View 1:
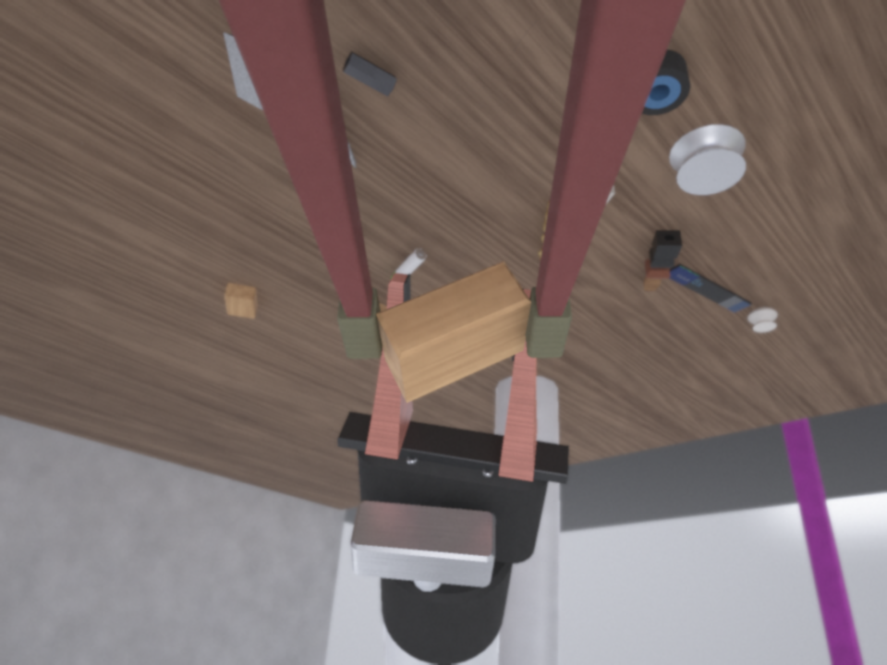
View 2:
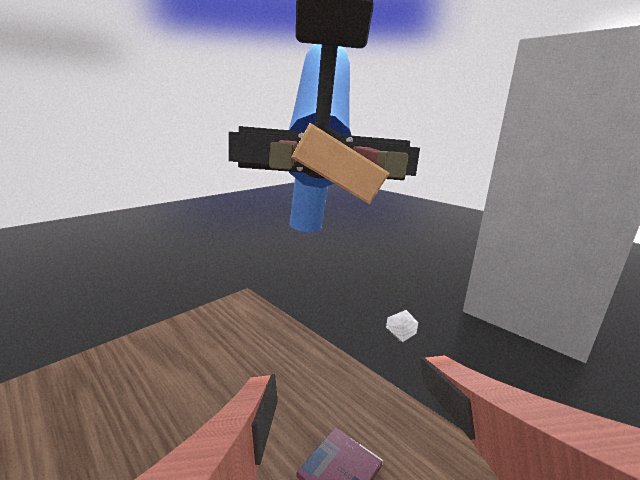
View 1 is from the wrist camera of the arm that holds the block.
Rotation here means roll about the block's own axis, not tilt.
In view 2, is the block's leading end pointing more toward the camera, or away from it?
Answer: toward
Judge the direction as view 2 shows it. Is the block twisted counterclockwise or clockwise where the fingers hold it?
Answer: clockwise
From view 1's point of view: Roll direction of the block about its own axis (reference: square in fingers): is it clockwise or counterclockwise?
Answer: counterclockwise
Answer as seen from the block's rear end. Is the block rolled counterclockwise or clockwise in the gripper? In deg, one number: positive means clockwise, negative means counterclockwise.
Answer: -26.2
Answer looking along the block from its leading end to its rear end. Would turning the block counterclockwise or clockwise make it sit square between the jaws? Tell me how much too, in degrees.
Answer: counterclockwise, 26.2°
